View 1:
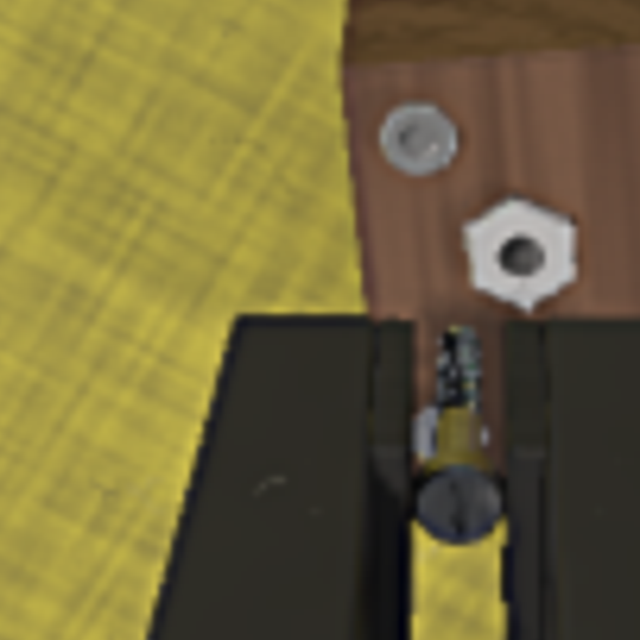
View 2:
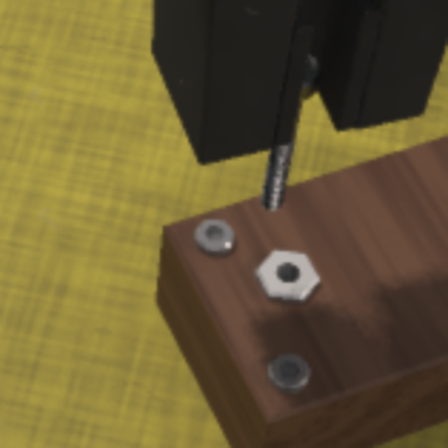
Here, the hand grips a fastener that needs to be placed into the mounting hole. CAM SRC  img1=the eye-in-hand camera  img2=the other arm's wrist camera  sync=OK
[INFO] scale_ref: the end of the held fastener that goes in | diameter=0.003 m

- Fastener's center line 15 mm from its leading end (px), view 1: (459, 439)
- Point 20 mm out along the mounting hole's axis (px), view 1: (525, 369)
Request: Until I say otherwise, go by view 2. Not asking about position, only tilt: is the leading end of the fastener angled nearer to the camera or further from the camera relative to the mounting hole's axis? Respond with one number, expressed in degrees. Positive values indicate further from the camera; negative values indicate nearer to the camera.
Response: 0.0
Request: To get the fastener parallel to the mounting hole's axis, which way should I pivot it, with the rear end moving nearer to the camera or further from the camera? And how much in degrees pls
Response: 0.0 deg
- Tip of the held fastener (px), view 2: (271, 202)
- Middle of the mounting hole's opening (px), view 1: (521, 256)
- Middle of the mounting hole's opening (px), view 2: (288, 272)
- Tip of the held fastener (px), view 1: (460, 344)
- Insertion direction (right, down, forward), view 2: [-0.03, 0.44, 0.90]
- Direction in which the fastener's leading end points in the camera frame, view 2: [-0.03, 0.44, 0.90]
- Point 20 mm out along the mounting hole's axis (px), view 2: (308, 179)
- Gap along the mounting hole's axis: 17 mm
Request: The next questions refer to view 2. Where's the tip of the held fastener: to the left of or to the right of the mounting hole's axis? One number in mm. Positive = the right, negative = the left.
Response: -4
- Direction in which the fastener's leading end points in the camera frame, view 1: [-0.01, -0.34, 0.94]
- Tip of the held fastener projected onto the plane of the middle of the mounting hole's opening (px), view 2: (257, 278)
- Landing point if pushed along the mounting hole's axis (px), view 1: (461, 252)
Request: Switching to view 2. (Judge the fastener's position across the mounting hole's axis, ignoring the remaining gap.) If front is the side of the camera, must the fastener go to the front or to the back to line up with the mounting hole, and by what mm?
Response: To the back, 2 mm.
